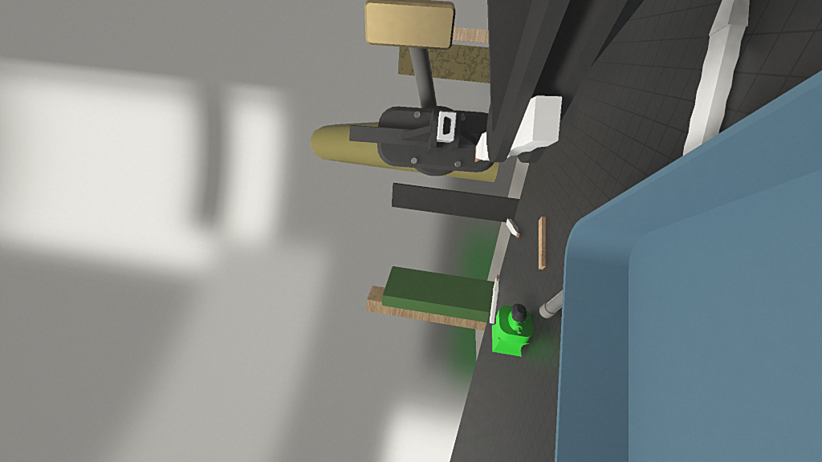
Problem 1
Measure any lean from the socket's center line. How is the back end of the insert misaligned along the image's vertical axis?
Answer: Tilted up
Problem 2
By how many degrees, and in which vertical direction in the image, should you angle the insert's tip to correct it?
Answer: 5° up
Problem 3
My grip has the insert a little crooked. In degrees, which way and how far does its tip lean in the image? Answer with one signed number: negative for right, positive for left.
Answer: 2°
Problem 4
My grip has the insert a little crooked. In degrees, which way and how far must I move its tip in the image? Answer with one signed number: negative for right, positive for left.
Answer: -2°
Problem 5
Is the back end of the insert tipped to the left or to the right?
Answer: right
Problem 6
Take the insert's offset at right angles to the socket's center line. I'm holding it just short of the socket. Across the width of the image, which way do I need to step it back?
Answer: To the left.
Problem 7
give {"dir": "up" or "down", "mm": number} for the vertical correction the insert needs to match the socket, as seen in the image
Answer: {"dir": "up", "mm": 12.4}
